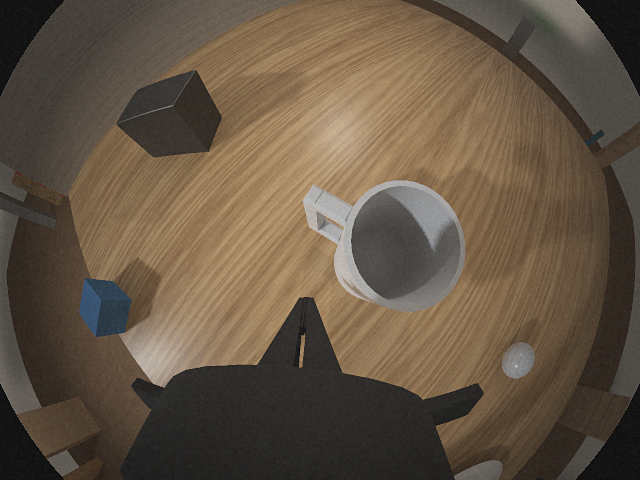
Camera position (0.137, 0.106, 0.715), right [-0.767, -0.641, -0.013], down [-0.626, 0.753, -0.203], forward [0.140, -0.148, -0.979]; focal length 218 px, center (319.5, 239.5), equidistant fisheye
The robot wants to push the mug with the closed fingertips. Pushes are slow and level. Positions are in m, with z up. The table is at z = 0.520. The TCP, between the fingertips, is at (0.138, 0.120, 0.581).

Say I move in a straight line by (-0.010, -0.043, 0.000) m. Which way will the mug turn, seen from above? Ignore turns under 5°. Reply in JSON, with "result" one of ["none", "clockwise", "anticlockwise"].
{"result": "none"}

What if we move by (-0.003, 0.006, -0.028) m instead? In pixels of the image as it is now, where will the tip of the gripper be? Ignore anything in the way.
(307, 306)

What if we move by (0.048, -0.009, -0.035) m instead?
(271, 248)

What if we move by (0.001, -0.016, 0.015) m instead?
(322, 278)

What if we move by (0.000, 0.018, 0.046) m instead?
(270, 340)

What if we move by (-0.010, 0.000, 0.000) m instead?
(318, 310)

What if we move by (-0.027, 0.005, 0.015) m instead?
(337, 340)

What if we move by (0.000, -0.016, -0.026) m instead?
(323, 281)
